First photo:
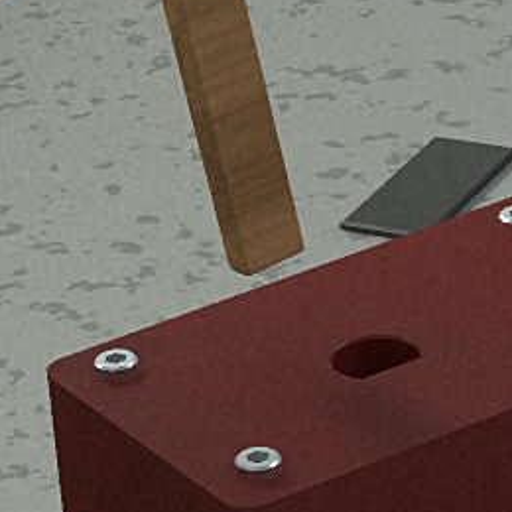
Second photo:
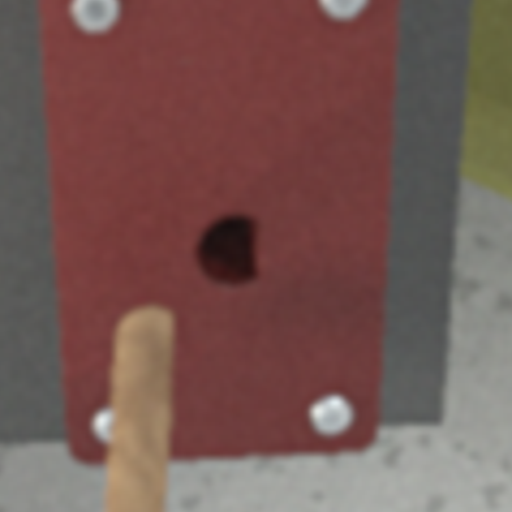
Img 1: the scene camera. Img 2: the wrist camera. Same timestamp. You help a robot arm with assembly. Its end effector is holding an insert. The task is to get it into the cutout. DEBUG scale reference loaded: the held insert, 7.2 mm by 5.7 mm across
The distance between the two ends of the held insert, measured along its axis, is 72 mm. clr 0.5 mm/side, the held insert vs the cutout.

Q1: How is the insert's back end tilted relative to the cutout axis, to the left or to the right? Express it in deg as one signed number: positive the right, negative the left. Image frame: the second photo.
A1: -4

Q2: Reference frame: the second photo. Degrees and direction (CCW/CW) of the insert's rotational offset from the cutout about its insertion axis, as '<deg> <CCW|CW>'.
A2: 3 CW

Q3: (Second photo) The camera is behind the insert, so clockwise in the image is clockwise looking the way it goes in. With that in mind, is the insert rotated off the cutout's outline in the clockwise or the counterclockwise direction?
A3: It's rotated off in the clockwise direction.

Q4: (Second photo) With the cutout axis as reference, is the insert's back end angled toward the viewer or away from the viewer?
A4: Away

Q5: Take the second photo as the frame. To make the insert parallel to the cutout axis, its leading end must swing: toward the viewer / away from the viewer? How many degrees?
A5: 7° away

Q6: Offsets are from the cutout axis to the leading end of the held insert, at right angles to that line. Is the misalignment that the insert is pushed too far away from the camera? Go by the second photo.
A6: Yes

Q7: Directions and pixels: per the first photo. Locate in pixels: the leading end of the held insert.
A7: [267, 257]

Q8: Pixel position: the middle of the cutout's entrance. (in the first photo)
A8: [375, 356]

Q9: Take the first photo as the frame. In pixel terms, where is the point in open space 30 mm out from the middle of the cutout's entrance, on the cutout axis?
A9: [355, 55]

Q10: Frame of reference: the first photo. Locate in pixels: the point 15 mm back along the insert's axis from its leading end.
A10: [231, 113]

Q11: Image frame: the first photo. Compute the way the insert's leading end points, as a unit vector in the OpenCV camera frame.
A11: [0.23, 0.87, 0.44]

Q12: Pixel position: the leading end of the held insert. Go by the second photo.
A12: [152, 336]

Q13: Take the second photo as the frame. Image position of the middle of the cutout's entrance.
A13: [235, 252]

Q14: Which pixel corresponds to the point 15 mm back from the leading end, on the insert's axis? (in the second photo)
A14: [147, 422]

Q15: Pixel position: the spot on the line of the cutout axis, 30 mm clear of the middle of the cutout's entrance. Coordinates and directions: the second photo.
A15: [258, 385]

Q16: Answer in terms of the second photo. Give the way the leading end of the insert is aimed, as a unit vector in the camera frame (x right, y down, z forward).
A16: [0.06, -0.68, 0.73]

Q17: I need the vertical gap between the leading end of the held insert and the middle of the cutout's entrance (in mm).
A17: 8.4

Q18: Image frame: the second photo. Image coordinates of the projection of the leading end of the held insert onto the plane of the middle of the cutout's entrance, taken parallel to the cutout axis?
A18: [149, 301]

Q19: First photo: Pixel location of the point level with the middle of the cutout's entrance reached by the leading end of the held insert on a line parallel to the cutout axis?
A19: [273, 338]

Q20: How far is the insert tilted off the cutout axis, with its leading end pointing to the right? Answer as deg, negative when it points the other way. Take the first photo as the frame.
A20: 8

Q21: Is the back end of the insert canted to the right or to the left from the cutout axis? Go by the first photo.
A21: Left
